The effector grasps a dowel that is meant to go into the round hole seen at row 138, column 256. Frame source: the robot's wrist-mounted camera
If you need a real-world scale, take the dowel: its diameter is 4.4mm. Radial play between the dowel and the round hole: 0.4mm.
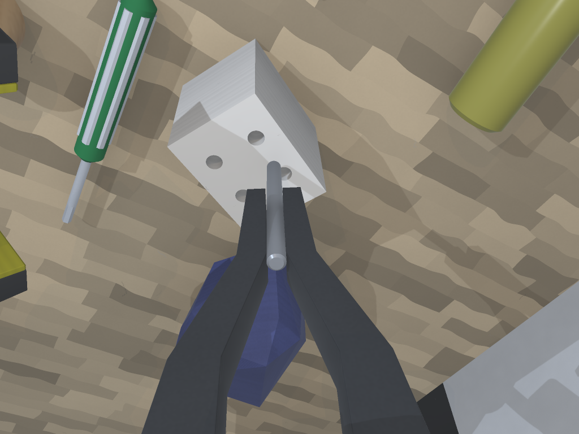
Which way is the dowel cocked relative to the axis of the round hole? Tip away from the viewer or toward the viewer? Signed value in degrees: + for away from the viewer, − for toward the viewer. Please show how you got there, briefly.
If it were straight, the dowel would be seen about 34° from end-on
It's seen about 22° from end-on
Its back end leans 34 - 22 = 12° toward the viewer, so its tip points away from the viewer
Answer: 12
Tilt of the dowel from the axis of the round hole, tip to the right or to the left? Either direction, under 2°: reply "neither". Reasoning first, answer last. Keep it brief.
Tip at (273, 166)
50 mm back along its center line: (276, 247)
If it were straight, that would be at (278, 281)
The difference has a component of 2.4 px to the left
At about 4.22 px/mm, that's 2.4 / 4.22 = 0.6 mm
Its back end leans asin(0.6 / 50) = 1° that way, so its tip points to the right
Answer: neither
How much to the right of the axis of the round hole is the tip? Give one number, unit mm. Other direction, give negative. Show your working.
Tip at (273, 166), round hole at (256, 138)
Gap along the axis ≈ 3.2 mm
Pushed straight in, it lands at (273, 161)
Its miss has a component of 16.9 px to the right
Scale that way ≈ 3.17 px/mm
Offset = 16.9 / 3.17 = 5.3 mm
Answer: 5.3
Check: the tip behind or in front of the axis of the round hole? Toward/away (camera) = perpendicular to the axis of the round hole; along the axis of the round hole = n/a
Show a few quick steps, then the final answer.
Tip at (273, 166), round hole at (256, 138)
Gap along the axis ≈ 3.2 mm
Pushed straight in, it lands at (273, 161)
Its miss has a component of 23.2 px away from the viewer
Scale that way ≈ 2.72 px/mm
Offset = 23.2 / 2.72 = 8.5 mm
Answer: behind
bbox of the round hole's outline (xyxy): [247, 130, 264, 145]
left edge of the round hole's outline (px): (247, 138)
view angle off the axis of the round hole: 30°
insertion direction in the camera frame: [-0.05, -0.63, 0.78]
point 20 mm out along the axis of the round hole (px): (256, 174)
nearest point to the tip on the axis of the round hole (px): (256, 143)
